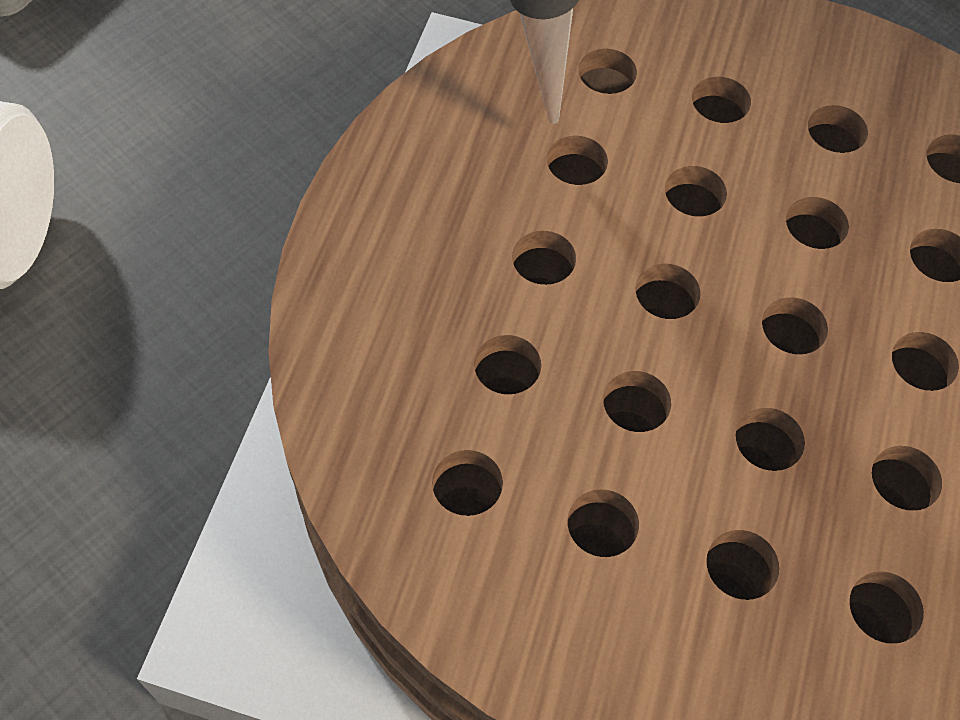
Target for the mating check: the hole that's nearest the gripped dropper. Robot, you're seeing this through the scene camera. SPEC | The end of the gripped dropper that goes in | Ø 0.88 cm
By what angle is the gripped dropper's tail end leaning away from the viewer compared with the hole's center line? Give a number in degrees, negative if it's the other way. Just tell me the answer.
2

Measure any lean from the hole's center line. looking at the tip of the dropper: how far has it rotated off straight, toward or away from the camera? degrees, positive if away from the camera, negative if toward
-2°

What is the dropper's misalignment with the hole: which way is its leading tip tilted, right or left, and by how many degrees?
Right, 7 degrees

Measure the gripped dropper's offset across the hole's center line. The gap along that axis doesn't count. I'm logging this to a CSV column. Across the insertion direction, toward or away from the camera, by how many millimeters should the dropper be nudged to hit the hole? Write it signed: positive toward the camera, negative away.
0.9

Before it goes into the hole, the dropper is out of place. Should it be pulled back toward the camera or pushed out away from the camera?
Pulled back

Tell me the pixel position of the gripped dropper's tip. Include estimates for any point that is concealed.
[553, 120]

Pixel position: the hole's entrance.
[577, 160]

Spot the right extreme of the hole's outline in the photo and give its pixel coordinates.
[607, 163]

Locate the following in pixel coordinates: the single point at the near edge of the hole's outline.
[574, 184]

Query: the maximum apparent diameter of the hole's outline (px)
61 px

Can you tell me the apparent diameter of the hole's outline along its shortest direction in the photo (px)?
49 px

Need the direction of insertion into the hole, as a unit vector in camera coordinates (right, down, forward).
[-0.02, 0.47, 0.88]

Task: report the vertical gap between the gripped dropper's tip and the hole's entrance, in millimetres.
8.8 mm

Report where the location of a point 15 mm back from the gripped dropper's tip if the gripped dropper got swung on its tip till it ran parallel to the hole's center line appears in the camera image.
[560, 59]

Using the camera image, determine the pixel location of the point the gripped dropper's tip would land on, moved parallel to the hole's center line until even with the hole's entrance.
[550, 152]

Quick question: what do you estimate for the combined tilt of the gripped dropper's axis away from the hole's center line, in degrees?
7 degrees
